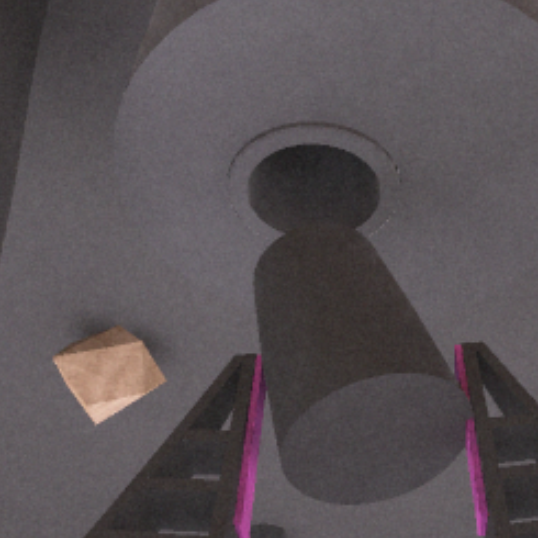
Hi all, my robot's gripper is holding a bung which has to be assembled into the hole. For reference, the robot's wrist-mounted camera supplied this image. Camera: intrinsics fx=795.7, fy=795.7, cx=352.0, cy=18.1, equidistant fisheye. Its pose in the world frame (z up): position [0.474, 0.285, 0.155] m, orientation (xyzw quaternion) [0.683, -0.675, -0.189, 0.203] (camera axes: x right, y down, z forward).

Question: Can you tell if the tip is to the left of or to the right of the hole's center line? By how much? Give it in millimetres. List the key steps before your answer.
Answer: Tip at [316, 276], hole at [313, 193]
Gap along the axis ≈ 18.3 mm
Pushed straight in, it lands at [318, 194]
Its miss has a component of 5.1 px to the right
Scale that way ≈ 5.83 px/mm
Offset = 5.1 / 5.83 = 0.9 mm
Answer: 0.9 mm right
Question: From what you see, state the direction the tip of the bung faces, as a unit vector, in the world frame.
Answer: [-0.24, 0.22, -0.94]
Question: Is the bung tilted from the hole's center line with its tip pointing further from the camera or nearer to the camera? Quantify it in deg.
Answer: 15° further
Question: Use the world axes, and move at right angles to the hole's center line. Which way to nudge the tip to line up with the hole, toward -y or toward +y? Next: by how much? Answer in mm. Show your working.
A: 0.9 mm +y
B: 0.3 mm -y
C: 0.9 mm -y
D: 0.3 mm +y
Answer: Move to the right ≈ -0.9 mm, along [-0.03, -1.00, 0.00]
Move further from the camera ≈ 0.0 mm, along [-1.00, 0.03, 0.00]
y: -0.9 × -1.0 + 0.0 × 0.03 = 0.9 mm
Answer: A
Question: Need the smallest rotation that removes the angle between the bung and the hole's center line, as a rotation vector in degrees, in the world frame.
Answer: [-13, -14, 0]
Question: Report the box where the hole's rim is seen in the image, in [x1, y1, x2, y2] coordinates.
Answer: [247, 144, 380, 238]
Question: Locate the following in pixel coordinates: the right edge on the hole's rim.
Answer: [380, 195]
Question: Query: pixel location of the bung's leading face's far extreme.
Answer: [319, 324]
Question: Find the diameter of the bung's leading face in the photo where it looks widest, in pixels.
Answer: 128
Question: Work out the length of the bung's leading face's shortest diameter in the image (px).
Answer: 99
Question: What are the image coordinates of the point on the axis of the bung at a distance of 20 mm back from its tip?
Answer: [347, 361]
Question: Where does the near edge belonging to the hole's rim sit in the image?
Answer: [314, 143]
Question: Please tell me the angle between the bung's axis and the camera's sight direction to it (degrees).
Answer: 38
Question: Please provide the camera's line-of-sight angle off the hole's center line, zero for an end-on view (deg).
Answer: 45
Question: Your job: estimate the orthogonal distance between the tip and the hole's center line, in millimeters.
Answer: 0.9
